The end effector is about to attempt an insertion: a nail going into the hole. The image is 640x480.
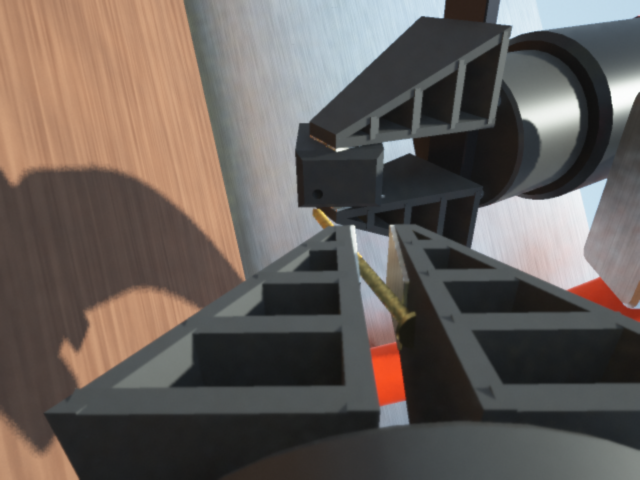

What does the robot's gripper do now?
Swing the nail's tail end 15° left and 11° away from the camera, pivoting on its leading end. Shift the nail 1 mm right. Then slide it straight in.
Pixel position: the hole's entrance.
(317, 194)
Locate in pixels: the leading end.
(313, 209)
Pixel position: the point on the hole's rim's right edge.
(323, 194)
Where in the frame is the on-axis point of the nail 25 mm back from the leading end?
(339, 239)
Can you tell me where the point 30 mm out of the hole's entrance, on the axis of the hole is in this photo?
(316, 245)
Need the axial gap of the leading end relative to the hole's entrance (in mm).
11 mm
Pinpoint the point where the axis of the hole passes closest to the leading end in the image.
(317, 210)
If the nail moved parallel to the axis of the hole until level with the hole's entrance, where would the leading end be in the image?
(314, 193)
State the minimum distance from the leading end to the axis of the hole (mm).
1 mm
